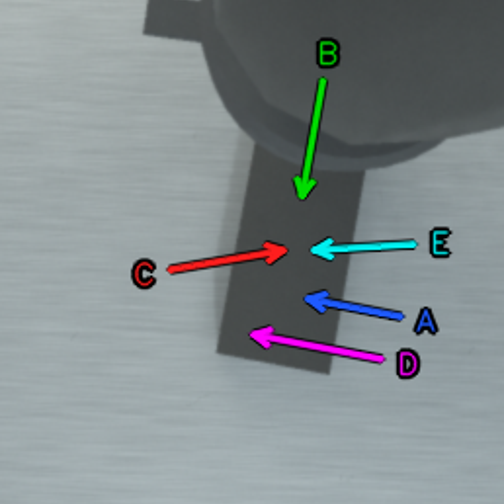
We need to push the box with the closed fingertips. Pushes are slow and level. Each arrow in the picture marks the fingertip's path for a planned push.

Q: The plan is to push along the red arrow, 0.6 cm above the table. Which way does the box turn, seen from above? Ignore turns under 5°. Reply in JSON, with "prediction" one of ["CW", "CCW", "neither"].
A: {"prediction": "neither"}

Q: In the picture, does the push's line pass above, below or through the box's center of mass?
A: Through it

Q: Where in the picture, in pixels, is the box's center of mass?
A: [291, 252]

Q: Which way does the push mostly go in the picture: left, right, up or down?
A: right

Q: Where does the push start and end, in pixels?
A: From [170, 269] to [283, 250]
